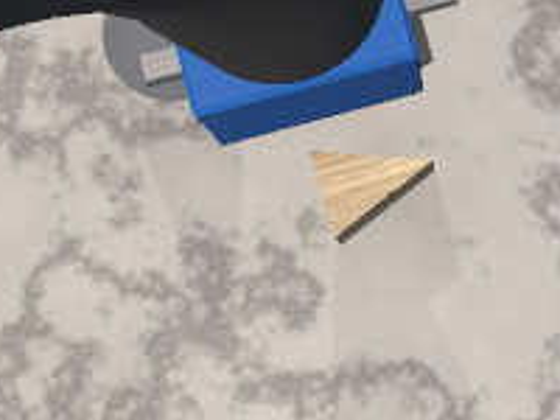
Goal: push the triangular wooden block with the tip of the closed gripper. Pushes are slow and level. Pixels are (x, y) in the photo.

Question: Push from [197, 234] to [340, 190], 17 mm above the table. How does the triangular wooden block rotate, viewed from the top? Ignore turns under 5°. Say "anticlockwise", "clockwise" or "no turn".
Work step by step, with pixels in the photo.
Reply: In the photo, it goes mostly right.
The center of mass is at [361, 187].
The push's line passes through the center of mass.
Pushing right, through the center of mass, slides it with almost no turn.
Answer: no turn
